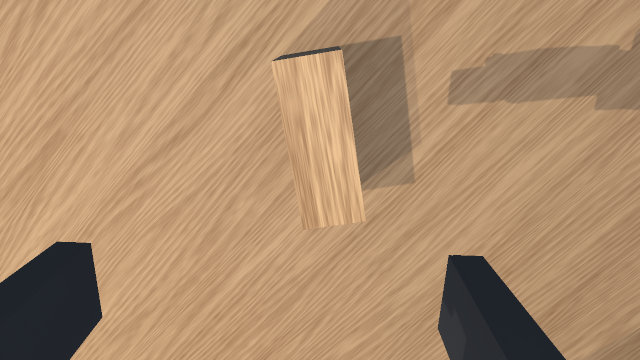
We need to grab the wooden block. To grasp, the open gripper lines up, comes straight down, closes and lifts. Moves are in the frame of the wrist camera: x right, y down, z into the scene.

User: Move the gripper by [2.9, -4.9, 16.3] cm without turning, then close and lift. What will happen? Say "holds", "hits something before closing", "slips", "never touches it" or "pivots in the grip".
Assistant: holds

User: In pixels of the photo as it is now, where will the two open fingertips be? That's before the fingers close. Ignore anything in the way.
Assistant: [283, 137] and [413, 142]

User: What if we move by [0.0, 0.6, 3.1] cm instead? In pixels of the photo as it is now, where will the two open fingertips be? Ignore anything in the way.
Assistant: [151, 276] and [413, 285]

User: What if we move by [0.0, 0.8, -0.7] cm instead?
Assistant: [80, 325] and [452, 337]
